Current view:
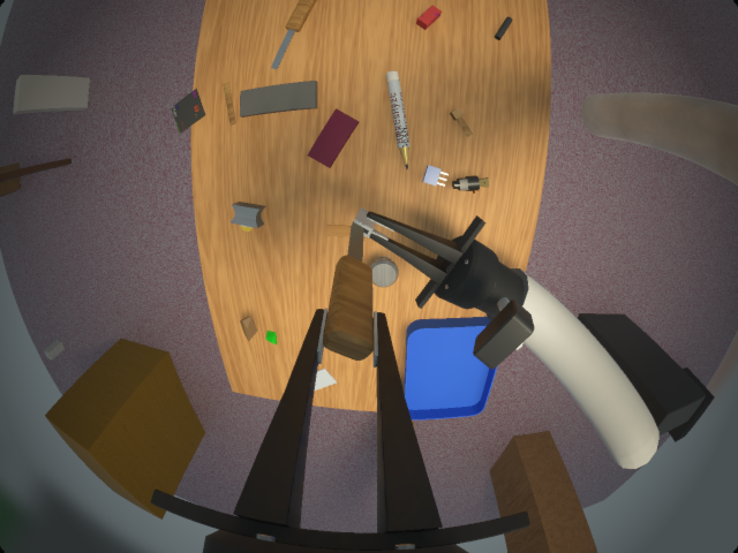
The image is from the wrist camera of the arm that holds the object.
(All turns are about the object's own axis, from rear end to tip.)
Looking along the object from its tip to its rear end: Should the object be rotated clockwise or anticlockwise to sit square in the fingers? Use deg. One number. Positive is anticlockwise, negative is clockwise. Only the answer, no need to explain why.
-27
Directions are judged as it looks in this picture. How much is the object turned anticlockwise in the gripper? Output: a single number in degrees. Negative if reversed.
-27
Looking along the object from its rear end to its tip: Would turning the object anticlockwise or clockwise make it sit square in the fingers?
Anticlockwise
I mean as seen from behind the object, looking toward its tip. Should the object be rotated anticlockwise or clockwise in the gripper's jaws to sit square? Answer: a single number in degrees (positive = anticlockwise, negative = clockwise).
27
